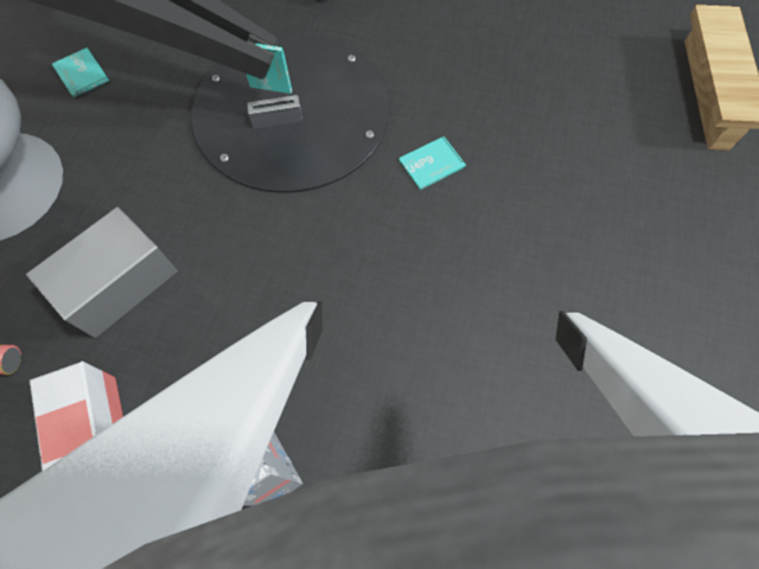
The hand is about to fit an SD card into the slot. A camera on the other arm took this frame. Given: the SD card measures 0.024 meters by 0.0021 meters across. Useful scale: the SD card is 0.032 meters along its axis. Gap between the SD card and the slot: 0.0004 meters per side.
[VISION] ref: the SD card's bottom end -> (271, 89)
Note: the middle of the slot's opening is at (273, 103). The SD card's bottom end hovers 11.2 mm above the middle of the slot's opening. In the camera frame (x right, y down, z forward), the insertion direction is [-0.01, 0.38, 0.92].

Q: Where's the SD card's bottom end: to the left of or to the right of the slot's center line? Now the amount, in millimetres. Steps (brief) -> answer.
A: Leading end at (271, 89), slot at (273, 103)
Gap along the axis ≈ 11.2 mm
Pushed straight in, it lands at (274, 102)
Its miss has a component of 1.9 px right
Scale that way ≈ 1.7 px/mm
Offset = 1.9 / 1.7 = 1.1 mm
Answer: Right, 1.1 mm
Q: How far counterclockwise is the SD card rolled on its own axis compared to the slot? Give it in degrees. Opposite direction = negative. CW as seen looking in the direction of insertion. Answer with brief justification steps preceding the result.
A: Across its leading end, its midline runs from (250, 85) to (291, 92)
Matched to the slot, that would run from (250, 92) to (291, 86)
So it's rolled about 22° clockwise
Answer: -22
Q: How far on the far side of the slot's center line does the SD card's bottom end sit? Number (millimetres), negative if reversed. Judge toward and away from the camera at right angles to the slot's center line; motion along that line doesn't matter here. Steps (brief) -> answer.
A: Leading end at (271, 89), slot at (273, 103)
Gap along the axis ≈ 11.2 mm
Pushed straight in, it lands at (274, 102)
Its miss has a component of 0.6 px to the far side
Scale that way ≈ 1.32 px/mm
Offset = 0.6 / 1.32 = 0.5 mm
Answer: 0.5
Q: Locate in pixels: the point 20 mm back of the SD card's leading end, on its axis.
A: (263, 63)
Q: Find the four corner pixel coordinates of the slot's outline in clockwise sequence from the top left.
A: (252, 105), (293, 98), (294, 102), (252, 108)
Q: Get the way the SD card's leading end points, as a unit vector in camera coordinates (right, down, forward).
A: [-0.02, 0.35, 0.94]
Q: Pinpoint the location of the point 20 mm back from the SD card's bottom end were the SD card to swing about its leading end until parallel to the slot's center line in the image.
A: (263, 61)
